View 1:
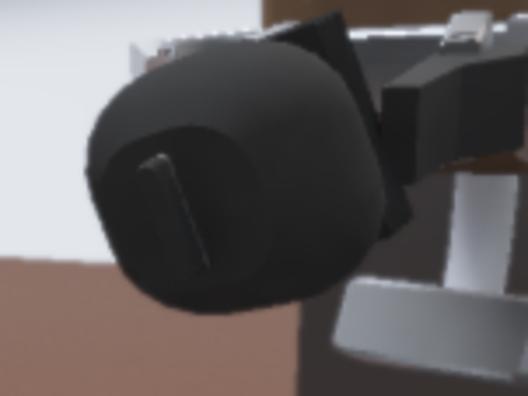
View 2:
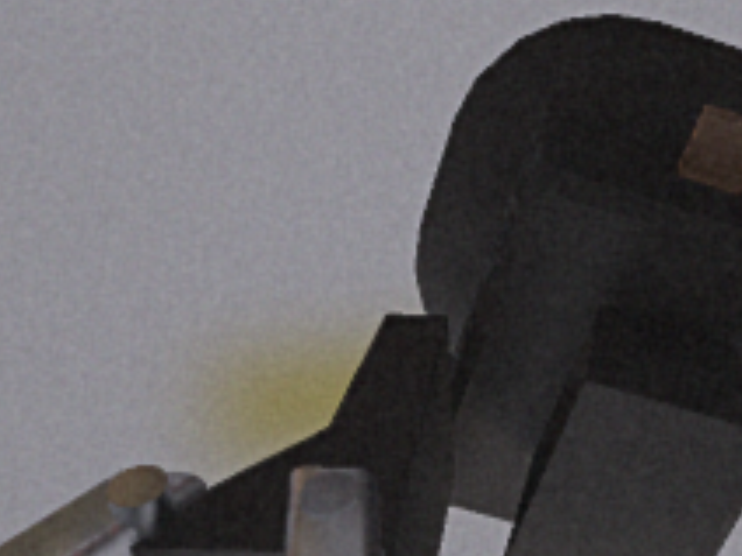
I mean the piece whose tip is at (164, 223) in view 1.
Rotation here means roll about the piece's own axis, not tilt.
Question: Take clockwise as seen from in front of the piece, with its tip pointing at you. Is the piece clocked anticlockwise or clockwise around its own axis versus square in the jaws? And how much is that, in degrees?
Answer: 19 deg anticlockwise

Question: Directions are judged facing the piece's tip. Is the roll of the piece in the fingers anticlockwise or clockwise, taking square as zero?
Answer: anticlockwise

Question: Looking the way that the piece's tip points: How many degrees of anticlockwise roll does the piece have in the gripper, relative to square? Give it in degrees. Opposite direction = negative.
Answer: -19

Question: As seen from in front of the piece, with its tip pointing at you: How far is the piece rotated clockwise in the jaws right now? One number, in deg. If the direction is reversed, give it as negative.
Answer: -19
